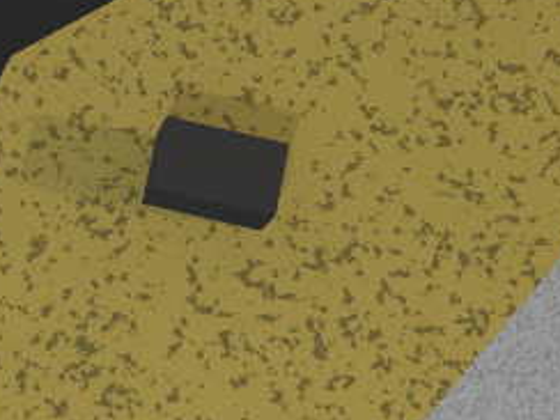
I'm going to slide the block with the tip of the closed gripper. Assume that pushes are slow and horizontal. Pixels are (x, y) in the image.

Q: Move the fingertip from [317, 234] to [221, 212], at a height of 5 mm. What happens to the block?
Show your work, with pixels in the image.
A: In the image, it goes mostly left.
The center of mass is at [214, 174]. Projected to the push's height, it's at [211, 178].
The push's line passes below the center of mass.
Pushing left, below the center of mass, turns it clockwise.
Answer: It slides, and turns clockwise by about 30° (seen from above).
